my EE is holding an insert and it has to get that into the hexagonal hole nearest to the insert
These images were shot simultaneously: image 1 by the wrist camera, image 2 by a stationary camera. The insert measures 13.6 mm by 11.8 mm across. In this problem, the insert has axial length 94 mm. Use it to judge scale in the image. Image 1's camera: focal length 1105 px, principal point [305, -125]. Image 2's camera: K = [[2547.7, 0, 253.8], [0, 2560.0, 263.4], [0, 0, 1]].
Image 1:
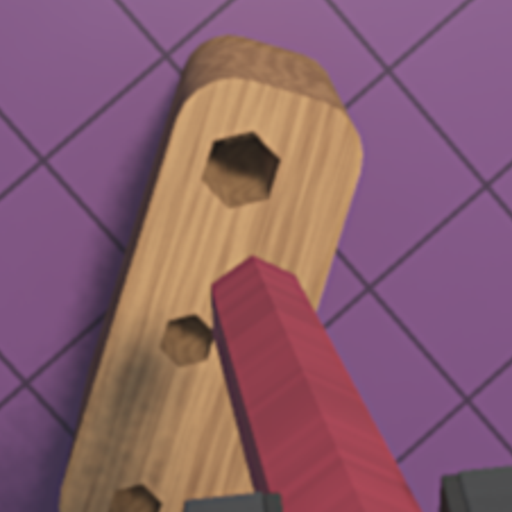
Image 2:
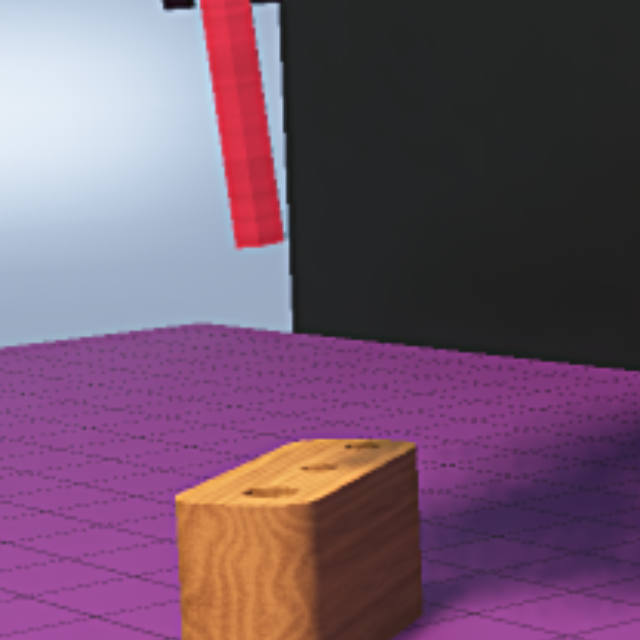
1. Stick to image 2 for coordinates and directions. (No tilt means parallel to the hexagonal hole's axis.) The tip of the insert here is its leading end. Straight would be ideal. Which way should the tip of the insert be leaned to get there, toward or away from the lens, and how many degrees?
Toward the lens, 4°

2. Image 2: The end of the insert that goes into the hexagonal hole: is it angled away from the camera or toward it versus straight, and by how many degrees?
Away from the camera, 4°

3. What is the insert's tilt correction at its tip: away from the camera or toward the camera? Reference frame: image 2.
The tip needs 4° toward the camera.

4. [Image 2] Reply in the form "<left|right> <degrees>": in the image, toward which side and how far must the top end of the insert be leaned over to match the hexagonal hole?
right 6
